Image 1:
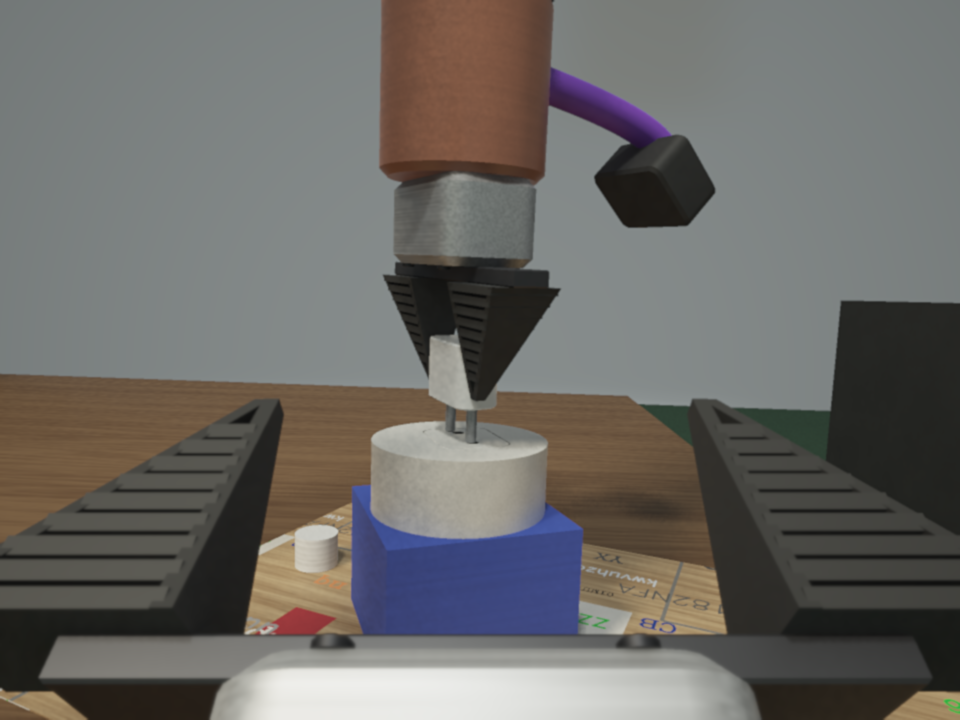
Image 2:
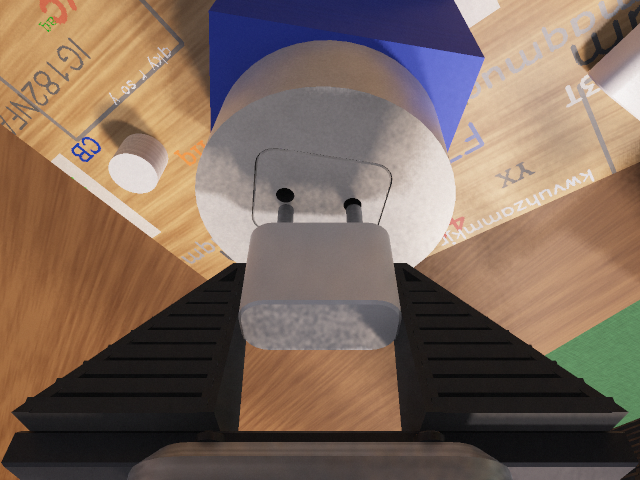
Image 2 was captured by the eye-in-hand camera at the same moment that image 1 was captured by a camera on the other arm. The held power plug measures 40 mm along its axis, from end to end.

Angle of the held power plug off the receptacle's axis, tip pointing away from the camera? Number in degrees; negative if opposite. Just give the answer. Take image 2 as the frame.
-1
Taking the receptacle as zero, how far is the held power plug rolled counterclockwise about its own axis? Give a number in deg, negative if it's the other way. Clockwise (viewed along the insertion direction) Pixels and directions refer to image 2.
8
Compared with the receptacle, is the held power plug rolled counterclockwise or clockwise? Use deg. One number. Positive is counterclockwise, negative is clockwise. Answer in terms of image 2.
8
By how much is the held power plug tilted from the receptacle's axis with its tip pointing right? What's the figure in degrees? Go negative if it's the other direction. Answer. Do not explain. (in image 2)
-3
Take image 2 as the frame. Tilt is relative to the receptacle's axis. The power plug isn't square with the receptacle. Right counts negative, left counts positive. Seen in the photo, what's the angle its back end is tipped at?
-3°
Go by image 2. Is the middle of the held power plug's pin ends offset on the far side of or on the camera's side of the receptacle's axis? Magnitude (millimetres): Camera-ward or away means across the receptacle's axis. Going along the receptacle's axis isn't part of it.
3 mm to the far side
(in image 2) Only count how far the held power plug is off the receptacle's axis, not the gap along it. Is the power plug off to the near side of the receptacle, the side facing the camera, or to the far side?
far
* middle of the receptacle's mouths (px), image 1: (465, 437)
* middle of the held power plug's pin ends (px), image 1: (460, 436)
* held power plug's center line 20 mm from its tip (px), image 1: (461, 389)
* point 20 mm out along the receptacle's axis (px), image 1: (466, 390)
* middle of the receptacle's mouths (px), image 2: (319, 200)
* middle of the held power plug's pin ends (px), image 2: (319, 208)
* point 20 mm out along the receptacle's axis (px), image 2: (315, 250)
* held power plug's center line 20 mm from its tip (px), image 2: (319, 260)
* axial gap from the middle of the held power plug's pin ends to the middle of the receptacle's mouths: 1 mm
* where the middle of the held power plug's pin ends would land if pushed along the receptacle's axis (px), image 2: (320, 207)
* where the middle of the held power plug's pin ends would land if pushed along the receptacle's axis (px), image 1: (460, 438)
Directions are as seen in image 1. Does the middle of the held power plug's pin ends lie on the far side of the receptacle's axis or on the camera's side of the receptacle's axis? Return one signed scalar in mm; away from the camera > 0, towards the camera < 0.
-1
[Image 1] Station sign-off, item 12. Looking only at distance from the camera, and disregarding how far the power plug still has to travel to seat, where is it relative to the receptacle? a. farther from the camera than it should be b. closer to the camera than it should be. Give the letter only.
b
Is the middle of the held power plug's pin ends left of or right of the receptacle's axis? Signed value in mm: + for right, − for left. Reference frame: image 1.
-2
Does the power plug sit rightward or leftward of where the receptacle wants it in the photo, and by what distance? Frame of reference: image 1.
Leftward, 2 mm
